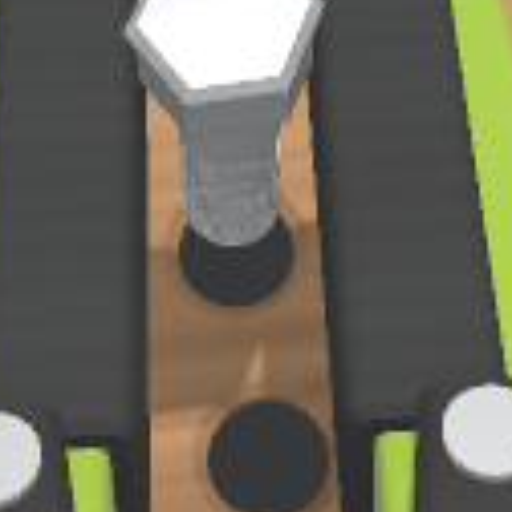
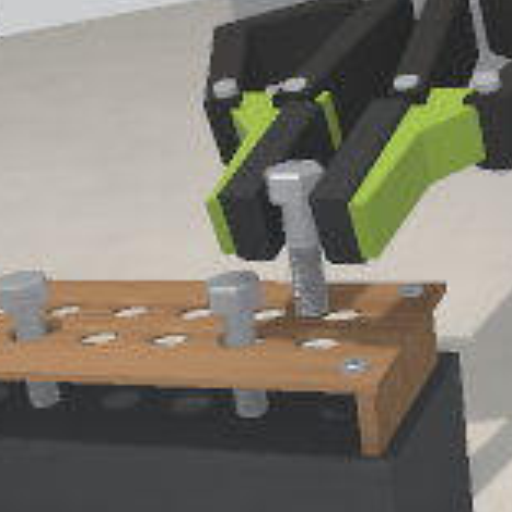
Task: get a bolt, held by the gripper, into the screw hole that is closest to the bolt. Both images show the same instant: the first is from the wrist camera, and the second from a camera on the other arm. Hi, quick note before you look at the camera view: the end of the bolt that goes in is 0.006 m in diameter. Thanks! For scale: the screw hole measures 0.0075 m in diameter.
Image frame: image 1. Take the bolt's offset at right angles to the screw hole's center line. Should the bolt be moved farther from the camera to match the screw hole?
No
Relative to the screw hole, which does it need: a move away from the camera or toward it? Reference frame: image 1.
toward
